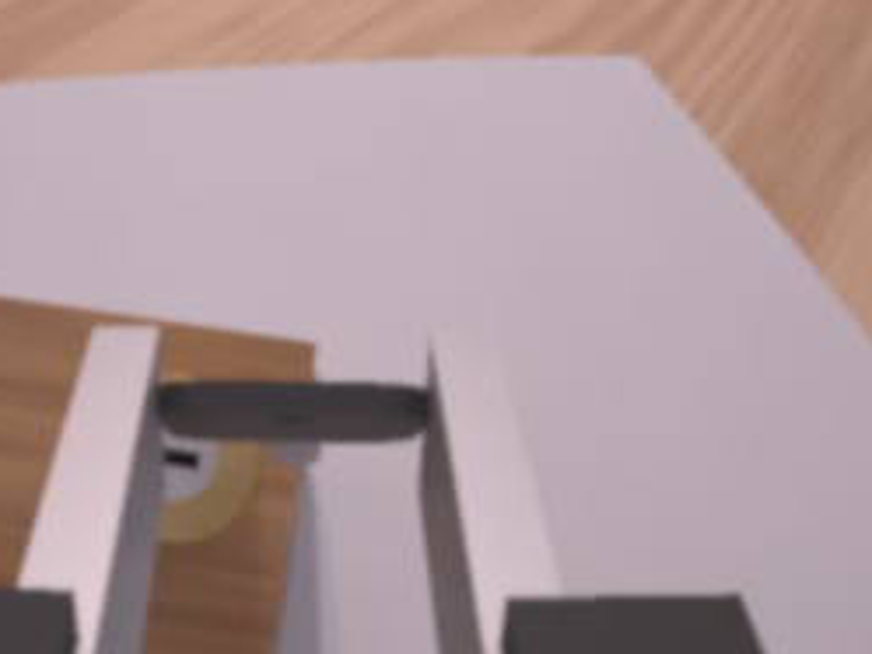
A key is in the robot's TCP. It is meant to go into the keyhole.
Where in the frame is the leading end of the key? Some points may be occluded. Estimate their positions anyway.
(292, 458)

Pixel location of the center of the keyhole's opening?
(174, 457)

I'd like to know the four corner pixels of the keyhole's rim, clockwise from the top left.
(151, 445), (200, 453), (198, 470), (148, 462)

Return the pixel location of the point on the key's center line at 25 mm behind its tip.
(292, 438)

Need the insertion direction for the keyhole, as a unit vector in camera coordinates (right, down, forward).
[-0.02, 0.13, 0.99]

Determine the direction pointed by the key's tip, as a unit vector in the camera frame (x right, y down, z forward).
[-0.02, 0.13, 0.99]

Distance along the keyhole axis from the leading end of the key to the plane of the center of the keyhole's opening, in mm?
Unclear from nearly end-on: about 9 to 30 mm. A side view would help.

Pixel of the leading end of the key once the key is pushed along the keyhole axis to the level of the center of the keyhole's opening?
(292, 470)

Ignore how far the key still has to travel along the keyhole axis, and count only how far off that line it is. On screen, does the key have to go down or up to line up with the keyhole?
Up

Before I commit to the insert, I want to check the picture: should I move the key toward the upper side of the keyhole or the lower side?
Move it toward the upper side in the picture.

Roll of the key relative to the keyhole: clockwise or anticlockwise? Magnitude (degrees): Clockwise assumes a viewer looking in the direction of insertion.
Anticlockwise, 8 deg

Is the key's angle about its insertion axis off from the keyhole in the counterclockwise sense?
Yes.

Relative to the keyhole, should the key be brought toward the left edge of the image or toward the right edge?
It should be brought toward the left edge.

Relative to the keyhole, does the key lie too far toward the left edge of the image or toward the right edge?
It lies too far toward the right edge.

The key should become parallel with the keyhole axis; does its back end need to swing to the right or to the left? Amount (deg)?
0 deg
